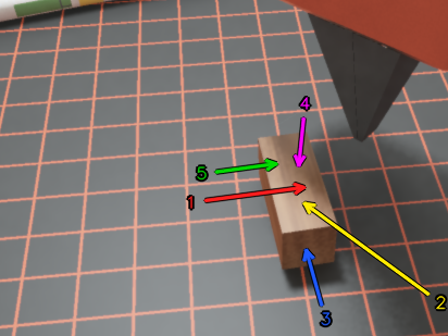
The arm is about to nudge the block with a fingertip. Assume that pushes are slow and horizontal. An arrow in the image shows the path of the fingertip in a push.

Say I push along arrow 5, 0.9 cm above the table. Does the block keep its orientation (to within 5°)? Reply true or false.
false
